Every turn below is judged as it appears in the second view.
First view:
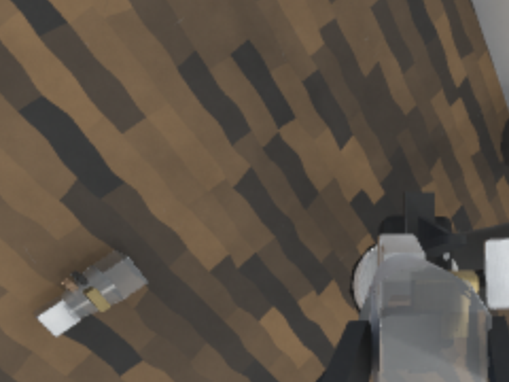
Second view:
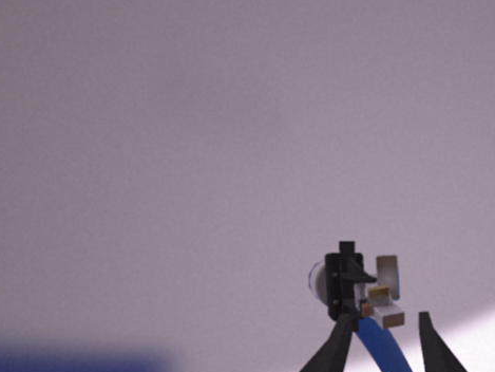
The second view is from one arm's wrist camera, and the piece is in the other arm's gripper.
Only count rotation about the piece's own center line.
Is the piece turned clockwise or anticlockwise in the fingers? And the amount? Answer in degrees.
anticlockwise, 5°
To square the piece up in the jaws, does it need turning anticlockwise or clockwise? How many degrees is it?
clockwise, 5°
